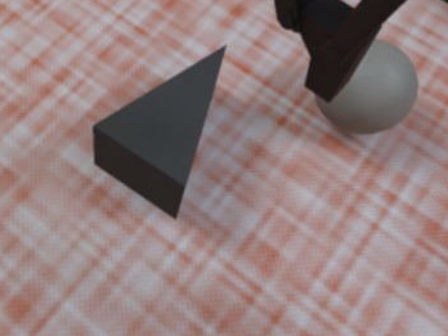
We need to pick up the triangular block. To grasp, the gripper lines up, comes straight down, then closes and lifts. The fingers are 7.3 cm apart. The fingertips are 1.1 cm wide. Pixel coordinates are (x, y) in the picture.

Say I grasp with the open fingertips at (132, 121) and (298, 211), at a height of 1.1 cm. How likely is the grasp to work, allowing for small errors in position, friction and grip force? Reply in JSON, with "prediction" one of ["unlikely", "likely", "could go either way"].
{"prediction": "could go either way"}
